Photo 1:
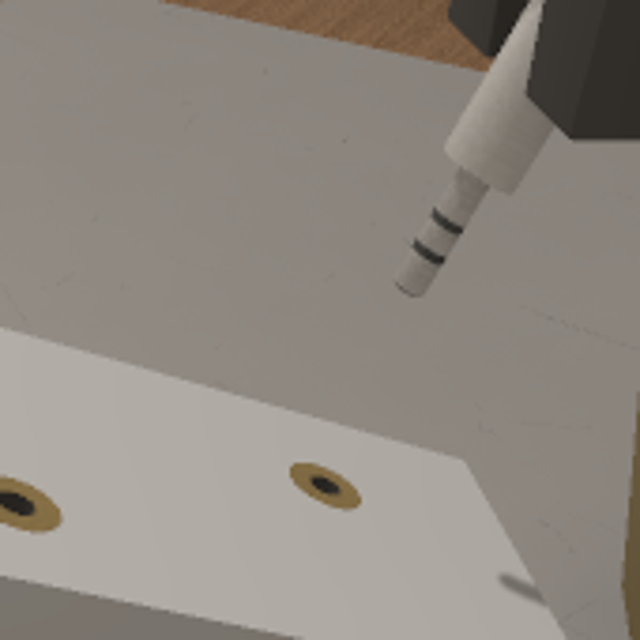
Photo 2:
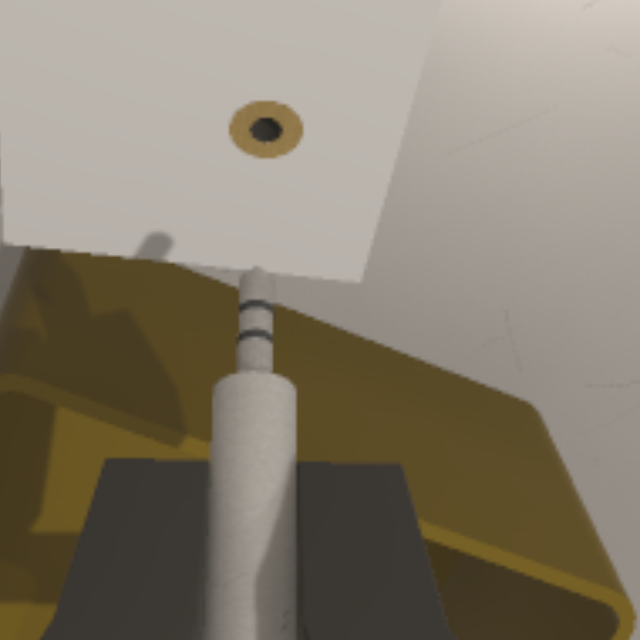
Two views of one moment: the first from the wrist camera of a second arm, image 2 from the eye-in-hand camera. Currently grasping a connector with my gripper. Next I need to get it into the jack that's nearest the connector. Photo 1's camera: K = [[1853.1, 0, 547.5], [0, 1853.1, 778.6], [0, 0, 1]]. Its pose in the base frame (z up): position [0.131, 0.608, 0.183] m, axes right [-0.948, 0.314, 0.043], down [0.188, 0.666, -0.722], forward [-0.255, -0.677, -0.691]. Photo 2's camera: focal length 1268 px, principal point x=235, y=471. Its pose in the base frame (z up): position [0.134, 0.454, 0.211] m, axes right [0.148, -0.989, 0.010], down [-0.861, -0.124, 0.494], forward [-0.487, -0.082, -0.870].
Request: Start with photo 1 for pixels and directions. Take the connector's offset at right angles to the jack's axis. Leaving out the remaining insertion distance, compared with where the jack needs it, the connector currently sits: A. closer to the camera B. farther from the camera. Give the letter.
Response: A
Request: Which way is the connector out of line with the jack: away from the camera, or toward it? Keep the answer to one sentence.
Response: It is out of line toward the camera.
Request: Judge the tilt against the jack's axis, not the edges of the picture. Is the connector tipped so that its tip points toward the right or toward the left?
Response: Its tip points toward the left.
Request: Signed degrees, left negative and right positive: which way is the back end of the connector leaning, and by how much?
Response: +5°
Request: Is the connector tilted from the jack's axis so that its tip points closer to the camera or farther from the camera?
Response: closer
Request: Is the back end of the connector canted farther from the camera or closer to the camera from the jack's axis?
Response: farther
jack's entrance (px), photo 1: x=325, y=485
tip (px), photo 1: x=406, y=290
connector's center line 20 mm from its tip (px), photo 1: x=511, y=116
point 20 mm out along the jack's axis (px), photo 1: x=404, y=327
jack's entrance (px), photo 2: x=266, y=130
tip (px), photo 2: x=256, y=275
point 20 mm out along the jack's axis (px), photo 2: x=260, y=259
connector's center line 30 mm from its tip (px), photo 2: x=251, y=543
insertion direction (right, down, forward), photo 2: [0.04, -0.83, 0.55]
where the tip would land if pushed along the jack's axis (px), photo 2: x=264, y=116
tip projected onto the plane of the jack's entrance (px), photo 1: x=310, y=483
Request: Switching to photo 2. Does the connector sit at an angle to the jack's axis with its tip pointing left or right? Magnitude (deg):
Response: left, 1°
